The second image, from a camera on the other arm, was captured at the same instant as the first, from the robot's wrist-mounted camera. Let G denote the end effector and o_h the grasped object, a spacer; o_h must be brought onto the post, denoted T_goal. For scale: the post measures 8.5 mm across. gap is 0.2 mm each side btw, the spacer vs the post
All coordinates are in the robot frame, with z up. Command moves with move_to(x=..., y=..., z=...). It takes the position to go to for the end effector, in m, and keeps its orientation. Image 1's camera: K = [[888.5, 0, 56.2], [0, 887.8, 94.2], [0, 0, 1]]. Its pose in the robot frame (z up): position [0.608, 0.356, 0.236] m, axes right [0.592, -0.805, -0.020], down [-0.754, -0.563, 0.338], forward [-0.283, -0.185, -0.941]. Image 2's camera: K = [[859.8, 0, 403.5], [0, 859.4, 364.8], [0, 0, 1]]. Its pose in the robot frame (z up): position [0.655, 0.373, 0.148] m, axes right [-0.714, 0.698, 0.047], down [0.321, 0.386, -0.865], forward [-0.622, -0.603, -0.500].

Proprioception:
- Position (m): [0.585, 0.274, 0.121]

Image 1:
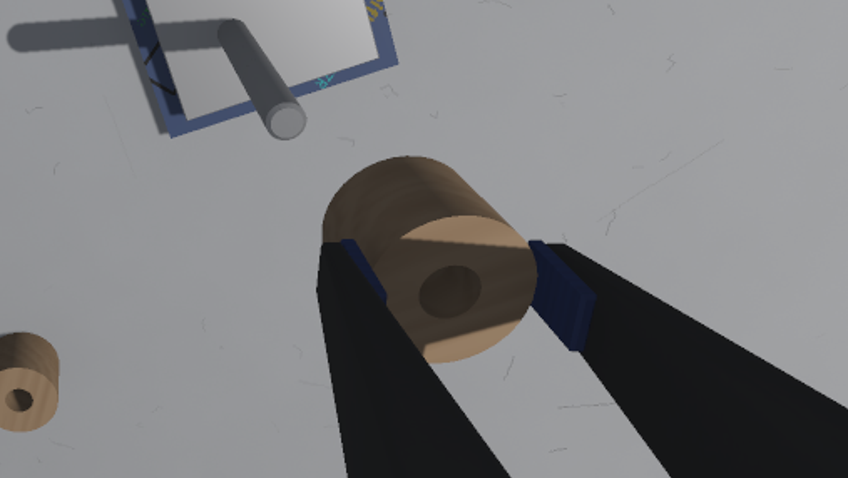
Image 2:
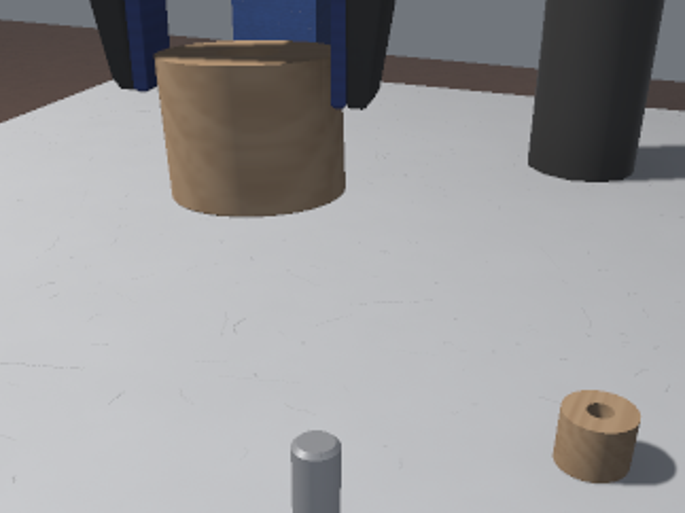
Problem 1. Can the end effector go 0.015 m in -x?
move_to(x=0.570, y=0.274, z=0.121)

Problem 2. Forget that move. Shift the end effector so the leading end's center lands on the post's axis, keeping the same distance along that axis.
move_to(x=0.581, y=0.281, z=0.121)
